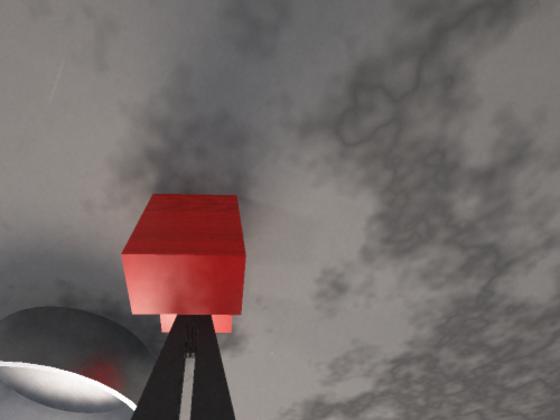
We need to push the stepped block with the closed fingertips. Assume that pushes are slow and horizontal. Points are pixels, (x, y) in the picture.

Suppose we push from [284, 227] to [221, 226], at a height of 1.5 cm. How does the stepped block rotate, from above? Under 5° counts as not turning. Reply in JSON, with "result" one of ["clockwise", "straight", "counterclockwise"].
{"result": "counterclockwise"}

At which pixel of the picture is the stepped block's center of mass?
[193, 263]
